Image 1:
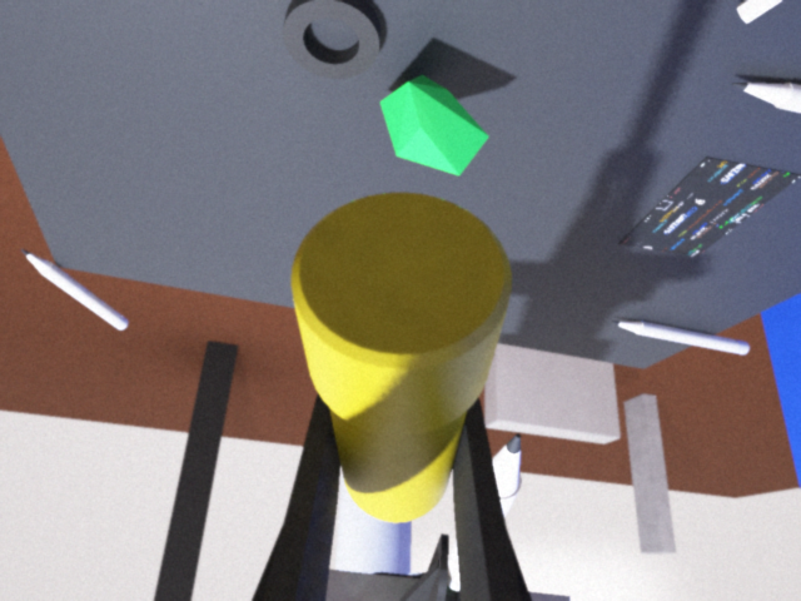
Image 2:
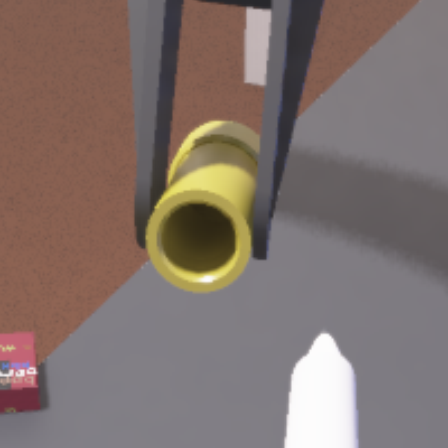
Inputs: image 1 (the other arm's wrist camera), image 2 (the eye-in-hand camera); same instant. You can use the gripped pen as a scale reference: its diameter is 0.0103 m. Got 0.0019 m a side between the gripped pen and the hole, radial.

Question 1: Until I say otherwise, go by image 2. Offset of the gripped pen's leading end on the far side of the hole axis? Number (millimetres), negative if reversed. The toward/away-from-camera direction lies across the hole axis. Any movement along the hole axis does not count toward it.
8.6
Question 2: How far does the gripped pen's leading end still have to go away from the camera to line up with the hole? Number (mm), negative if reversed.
-8.6
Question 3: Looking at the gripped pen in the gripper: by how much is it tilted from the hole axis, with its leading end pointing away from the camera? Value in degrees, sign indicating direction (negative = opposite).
1
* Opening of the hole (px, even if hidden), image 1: [396, 466]
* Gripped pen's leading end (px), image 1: [518, 435]
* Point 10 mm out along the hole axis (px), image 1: [396, 484]
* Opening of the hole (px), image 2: [198, 242]
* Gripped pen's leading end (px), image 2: [325, 330]
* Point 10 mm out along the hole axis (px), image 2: [192, 258]
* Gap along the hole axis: 10.6 mm
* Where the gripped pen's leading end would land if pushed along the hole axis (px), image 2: [325, 310]
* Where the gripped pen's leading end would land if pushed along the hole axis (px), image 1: [528, 413]
